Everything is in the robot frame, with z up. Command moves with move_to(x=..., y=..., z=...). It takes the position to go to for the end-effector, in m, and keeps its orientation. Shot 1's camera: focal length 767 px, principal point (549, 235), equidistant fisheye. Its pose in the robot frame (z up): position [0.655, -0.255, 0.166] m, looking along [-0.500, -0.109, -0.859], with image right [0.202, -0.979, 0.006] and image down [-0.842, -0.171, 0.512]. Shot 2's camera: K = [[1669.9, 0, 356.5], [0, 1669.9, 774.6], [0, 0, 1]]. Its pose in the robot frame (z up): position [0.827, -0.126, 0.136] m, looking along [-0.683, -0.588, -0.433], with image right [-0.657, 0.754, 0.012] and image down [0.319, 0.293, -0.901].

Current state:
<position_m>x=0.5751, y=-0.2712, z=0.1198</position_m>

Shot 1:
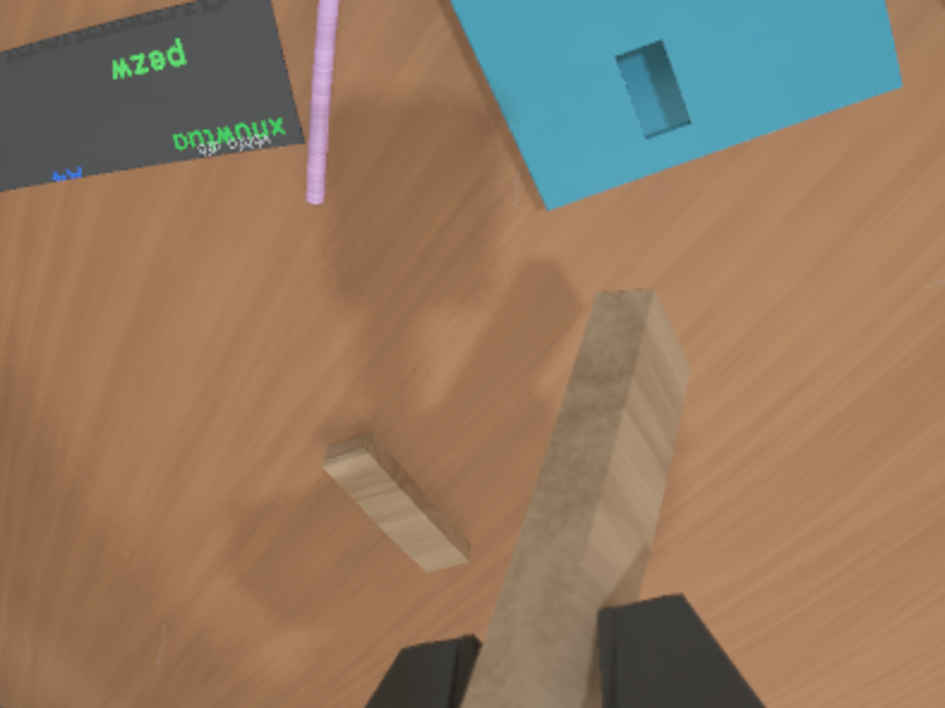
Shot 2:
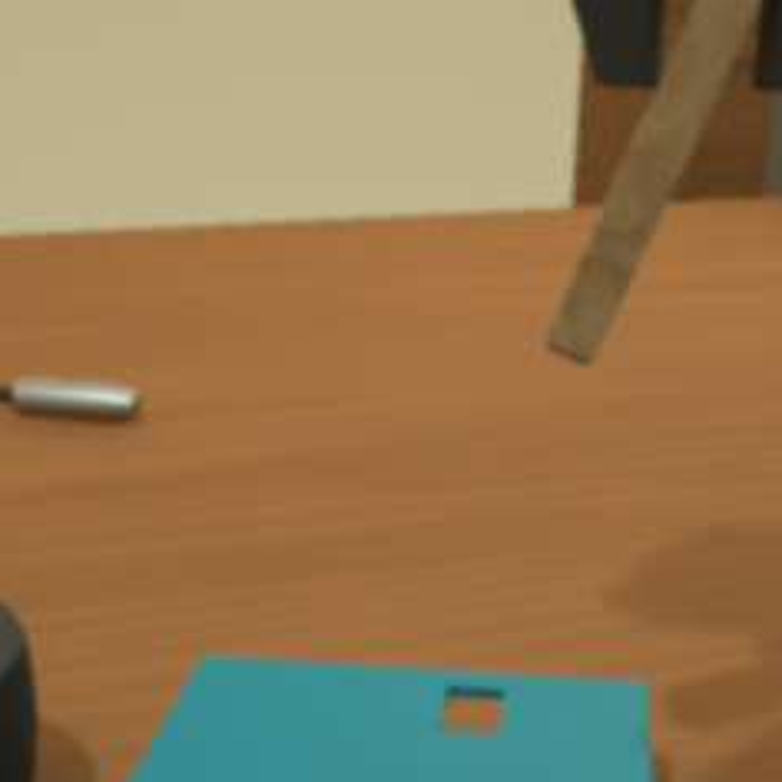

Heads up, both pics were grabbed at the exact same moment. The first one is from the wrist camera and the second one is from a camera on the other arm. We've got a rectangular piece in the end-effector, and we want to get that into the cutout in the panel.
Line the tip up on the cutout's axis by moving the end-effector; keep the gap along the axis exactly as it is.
move_to(x=0.5898, y=-0.2761, z=0.1198)
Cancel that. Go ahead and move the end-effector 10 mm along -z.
move_to(x=0.5751, y=-0.2712, z=0.1098)
